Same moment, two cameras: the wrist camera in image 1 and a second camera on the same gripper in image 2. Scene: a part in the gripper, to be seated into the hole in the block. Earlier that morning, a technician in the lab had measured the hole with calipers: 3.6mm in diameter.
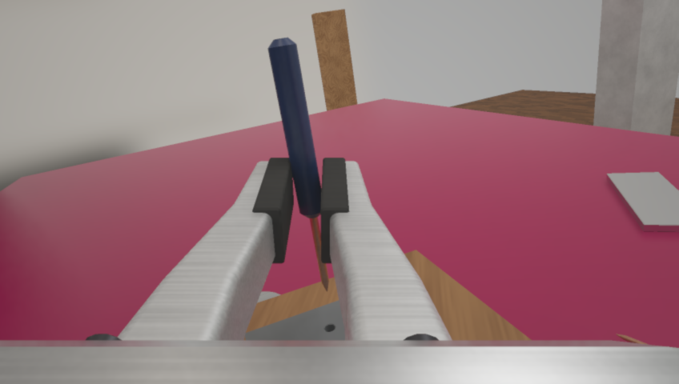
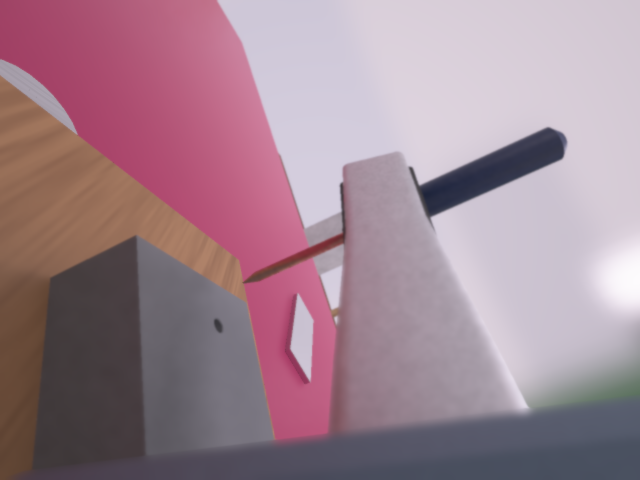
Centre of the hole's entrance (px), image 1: (329, 327)
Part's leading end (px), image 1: (327, 291)
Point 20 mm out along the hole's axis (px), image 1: (319, 275)
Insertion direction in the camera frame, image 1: [0.16, 0.93, 0.34]
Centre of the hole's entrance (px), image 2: (218, 325)
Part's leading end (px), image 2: (243, 282)
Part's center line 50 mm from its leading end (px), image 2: (425, 201)
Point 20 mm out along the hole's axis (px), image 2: (293, 292)
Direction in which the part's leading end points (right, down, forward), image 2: [-0.90, 0.41, 0.15]
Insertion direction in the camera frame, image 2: [-0.90, 0.41, 0.15]
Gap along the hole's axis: 6.6 mm
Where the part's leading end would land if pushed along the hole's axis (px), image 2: (221, 292)
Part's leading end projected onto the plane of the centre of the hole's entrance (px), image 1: (330, 306)
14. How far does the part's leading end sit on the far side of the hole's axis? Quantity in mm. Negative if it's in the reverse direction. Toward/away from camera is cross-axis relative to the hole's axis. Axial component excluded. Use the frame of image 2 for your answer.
8.3
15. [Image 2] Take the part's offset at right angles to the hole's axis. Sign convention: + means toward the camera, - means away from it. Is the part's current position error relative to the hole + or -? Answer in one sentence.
The error is -.
